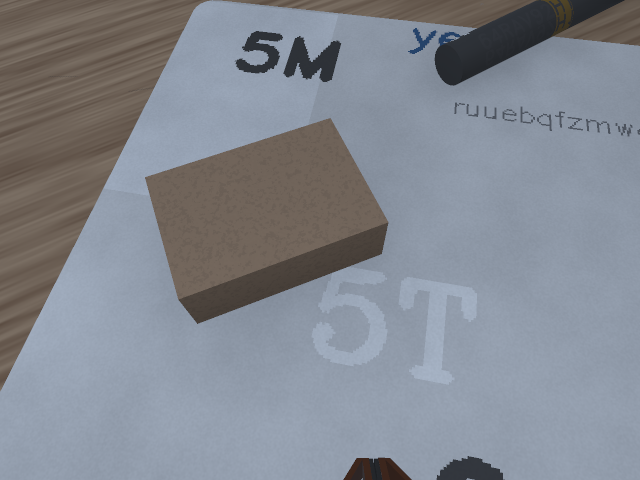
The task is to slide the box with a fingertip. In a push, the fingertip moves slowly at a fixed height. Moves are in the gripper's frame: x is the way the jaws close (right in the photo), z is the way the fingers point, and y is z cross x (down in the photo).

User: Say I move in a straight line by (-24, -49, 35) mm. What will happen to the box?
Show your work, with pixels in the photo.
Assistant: The push goes from (373, 466) to (279, 241).
In the photo, it goes mostly up.
The center of mass is at (266, 216). Projected to the push's height, it's at (265, 210).
The push's line passes through the center of mass.
Pushing up, through the center of mass, slides it with almost no turn.
Answer: It slides along with almost no turn.
